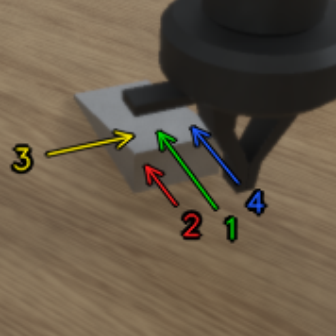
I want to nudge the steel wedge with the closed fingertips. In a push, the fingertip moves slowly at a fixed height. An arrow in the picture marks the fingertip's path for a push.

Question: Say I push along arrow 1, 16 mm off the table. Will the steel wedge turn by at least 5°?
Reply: No
